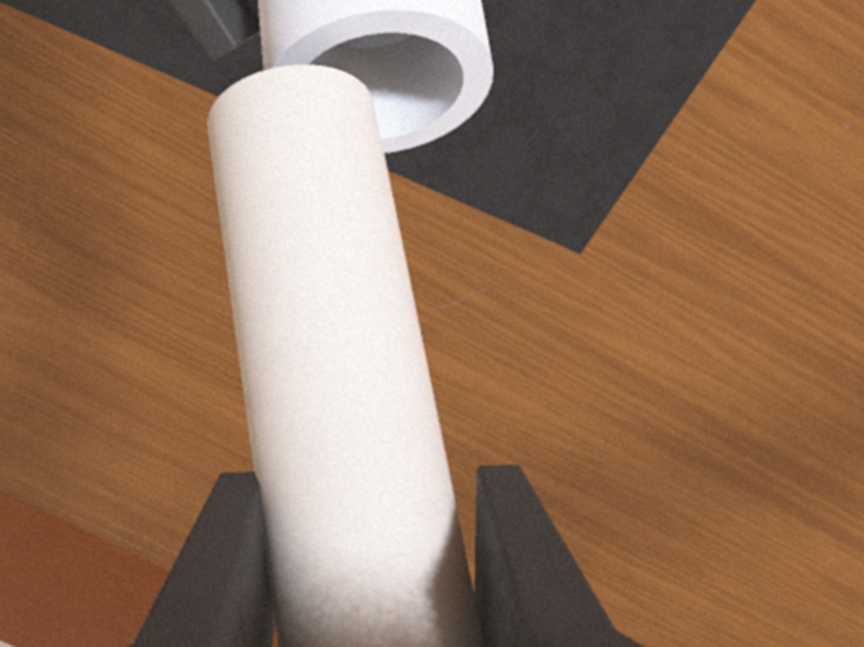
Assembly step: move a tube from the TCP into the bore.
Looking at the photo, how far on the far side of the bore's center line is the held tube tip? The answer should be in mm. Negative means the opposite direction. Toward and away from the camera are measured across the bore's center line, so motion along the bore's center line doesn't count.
-1.4

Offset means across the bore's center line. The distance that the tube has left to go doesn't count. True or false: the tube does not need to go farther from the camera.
False

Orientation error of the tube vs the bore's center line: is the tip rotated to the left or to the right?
left

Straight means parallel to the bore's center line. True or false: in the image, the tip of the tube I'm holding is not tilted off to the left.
False

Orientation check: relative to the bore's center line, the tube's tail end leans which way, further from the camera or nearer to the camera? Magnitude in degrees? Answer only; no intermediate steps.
further, 1 degree

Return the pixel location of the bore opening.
(379, 90)

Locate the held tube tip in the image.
(291, 119)

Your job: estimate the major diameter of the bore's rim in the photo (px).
169 px

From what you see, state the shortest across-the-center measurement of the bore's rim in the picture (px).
104 px

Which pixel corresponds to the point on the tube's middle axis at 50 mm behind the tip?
(368, 571)

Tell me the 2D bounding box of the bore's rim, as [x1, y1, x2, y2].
[295, 32, 463, 139]

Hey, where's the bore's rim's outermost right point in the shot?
(463, 81)

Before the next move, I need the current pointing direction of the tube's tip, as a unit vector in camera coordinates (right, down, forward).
[-0.17, -0.94, 0.29]

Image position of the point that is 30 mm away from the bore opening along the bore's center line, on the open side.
(411, 334)

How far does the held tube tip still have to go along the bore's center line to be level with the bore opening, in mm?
3.5 mm

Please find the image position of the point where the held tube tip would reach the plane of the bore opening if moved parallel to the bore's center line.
(289, 93)

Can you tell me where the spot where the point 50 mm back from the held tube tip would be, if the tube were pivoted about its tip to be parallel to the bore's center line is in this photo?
(333, 576)

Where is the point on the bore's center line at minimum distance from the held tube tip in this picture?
(383, 116)

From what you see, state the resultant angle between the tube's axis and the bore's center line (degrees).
4 degrees
